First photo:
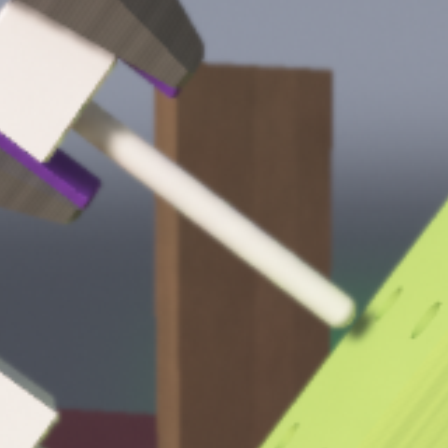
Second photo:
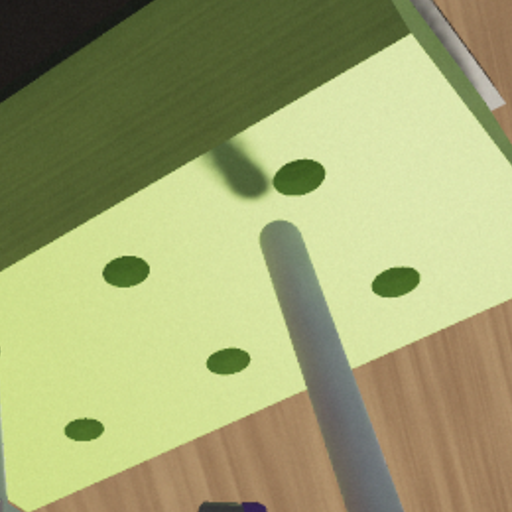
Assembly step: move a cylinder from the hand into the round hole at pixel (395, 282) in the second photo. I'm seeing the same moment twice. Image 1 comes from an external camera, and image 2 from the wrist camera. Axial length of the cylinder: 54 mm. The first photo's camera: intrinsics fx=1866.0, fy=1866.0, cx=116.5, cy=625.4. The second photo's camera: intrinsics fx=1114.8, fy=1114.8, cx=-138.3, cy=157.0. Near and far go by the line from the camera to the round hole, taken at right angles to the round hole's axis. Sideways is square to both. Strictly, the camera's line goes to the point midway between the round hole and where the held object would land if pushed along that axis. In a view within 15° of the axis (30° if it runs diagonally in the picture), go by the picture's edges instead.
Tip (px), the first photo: x=352, y=320
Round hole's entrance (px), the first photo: x=425, y=320
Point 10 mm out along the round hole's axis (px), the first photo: x=355, y=265
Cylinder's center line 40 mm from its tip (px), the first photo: x=83, y=115
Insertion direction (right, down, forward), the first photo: [0.80, 0.56, 0.20]
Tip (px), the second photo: x=275, y=225
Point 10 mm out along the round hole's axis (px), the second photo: x=428, y=356
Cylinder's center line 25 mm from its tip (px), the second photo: x=350, y=441
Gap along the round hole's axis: 3 mm
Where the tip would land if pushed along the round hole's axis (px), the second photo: x=269, y=207
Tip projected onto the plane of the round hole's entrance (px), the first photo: x=369, y=333
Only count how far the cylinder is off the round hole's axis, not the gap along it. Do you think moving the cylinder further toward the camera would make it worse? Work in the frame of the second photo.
Yes
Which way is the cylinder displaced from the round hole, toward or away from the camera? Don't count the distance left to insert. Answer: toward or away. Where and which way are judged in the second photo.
toward
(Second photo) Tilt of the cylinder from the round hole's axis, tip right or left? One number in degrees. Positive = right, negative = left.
0
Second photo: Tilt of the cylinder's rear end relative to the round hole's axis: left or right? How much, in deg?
0 deg
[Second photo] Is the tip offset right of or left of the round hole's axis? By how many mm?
Left, 9 mm
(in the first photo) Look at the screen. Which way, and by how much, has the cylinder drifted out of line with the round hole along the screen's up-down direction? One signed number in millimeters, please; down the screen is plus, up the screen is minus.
+5 mm
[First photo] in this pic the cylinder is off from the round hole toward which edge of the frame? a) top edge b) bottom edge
b
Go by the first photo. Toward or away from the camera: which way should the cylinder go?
Toward the camera
